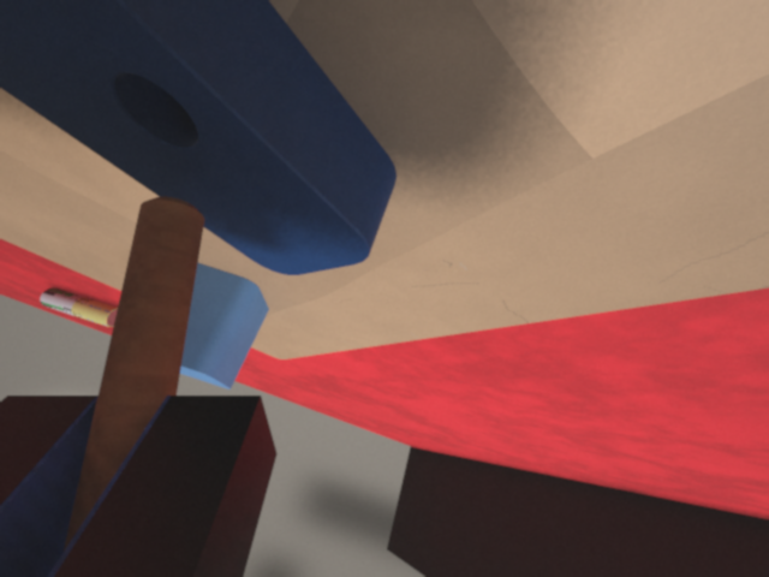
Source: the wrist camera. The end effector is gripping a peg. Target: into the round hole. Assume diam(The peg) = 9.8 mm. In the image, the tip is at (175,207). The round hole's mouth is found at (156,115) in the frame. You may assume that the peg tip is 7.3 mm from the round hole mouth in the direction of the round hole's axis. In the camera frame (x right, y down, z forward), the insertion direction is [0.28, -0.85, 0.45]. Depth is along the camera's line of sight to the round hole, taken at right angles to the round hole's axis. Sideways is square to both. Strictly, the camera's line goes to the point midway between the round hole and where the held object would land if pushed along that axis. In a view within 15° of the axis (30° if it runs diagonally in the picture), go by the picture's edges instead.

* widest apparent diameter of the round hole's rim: 103 px
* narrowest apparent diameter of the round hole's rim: 42 px
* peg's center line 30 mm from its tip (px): (141,382)
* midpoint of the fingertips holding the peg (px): (152,426)
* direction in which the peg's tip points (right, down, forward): [0.00, -0.96, 0.29]
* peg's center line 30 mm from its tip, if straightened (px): (56,368)
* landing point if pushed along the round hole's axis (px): (196,178)
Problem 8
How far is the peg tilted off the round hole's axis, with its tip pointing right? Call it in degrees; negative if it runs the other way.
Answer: -19.1
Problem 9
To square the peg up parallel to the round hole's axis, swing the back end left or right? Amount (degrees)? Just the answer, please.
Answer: left, 19.1 deg
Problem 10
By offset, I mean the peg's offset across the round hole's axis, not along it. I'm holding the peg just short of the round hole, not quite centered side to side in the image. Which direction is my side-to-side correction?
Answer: Leftward.
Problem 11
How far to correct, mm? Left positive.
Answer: 10 mm
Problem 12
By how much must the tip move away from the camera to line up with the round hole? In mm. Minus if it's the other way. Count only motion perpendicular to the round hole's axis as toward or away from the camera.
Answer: -9
